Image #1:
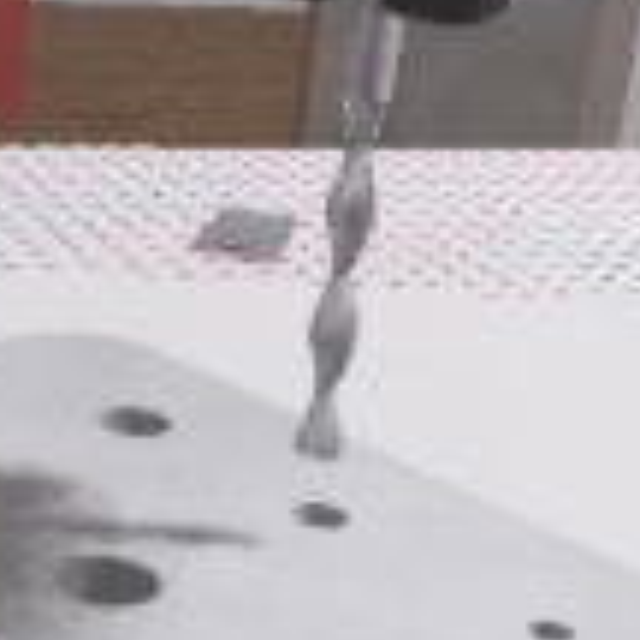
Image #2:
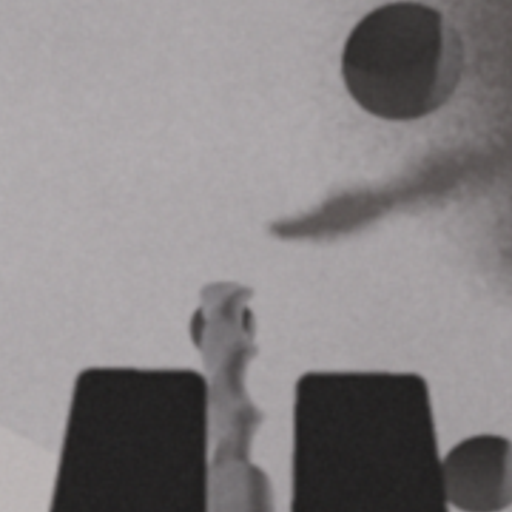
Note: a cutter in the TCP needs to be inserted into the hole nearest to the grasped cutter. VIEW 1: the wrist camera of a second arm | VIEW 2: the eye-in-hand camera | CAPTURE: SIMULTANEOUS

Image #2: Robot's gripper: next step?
Move the cutter 6 mm away from the viewer. Then push it straight in.
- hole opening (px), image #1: (320, 515)
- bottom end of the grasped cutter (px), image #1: (316, 454)
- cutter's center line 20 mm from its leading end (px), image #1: (348, 224)
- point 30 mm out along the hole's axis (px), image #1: (367, 185)
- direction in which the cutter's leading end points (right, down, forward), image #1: [-0.09, 0.92, 0.37]
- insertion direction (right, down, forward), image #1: [-0.09, 0.92, 0.37]
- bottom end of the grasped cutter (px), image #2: (227, 292)
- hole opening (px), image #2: (223, 328)
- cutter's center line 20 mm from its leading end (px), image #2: (234, 412)
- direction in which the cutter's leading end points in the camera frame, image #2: [-0.02, -0.39, 0.92]
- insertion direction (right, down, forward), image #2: [-0.02, -0.39, 0.92]
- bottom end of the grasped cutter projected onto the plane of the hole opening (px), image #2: (224, 252)
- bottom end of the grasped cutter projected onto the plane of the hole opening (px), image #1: (304, 542)
